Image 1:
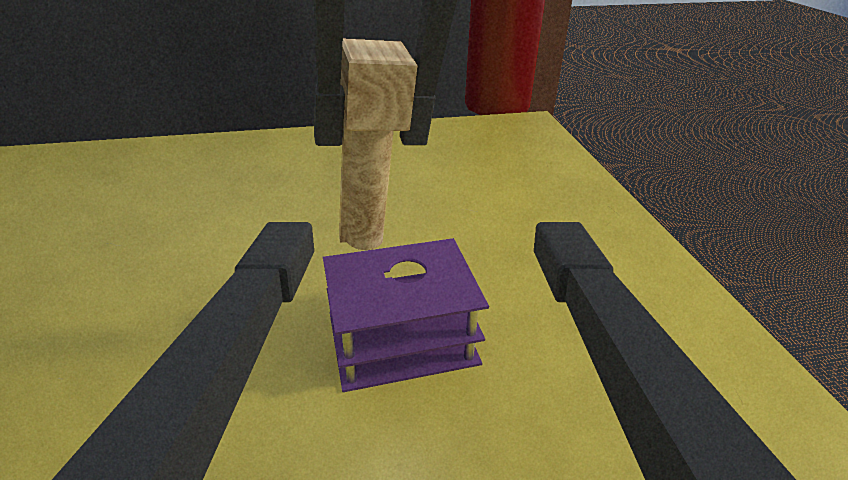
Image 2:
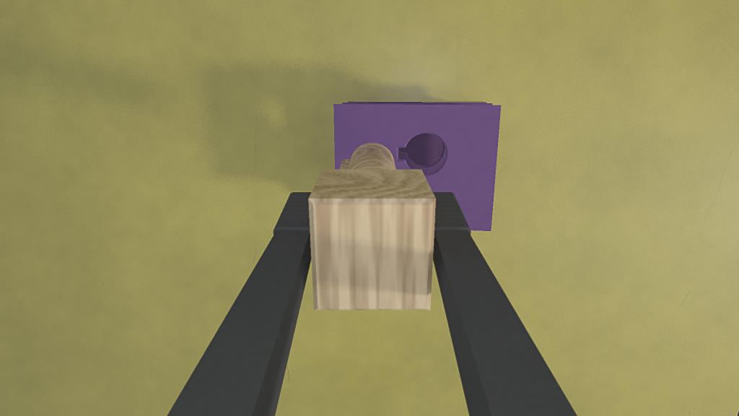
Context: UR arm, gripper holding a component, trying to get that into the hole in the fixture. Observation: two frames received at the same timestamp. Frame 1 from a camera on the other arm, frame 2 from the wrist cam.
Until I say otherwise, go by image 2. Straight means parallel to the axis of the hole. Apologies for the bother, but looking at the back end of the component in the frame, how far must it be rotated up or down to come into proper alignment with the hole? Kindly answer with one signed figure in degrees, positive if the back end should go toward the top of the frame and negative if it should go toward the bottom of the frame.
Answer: +3°
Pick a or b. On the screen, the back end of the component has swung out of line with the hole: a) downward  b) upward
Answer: a
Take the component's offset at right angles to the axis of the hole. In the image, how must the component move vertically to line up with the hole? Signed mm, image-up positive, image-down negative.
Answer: +0.9 mm
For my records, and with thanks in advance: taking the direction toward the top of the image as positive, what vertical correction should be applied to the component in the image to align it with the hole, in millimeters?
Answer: +0.9 mm
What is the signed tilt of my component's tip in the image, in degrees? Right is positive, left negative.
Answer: -6°
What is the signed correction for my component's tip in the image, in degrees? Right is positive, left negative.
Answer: 6°
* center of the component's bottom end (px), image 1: (364, 239)
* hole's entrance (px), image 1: (407, 270)
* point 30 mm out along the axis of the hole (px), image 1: (407, 220)
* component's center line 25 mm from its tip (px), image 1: (367, 193)
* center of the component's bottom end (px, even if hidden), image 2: (372, 164)
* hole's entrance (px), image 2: (425, 154)
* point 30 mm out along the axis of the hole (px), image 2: (426, 165)
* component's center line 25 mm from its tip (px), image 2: (372, 180)
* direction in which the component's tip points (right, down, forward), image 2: [0.00, -0.31, 0.95]
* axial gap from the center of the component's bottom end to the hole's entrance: 23.3 mm
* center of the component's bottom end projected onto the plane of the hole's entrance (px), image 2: (377, 155)
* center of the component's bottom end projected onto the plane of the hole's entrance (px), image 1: (366, 277)
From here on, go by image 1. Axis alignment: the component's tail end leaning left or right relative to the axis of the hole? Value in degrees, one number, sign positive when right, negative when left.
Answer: 6
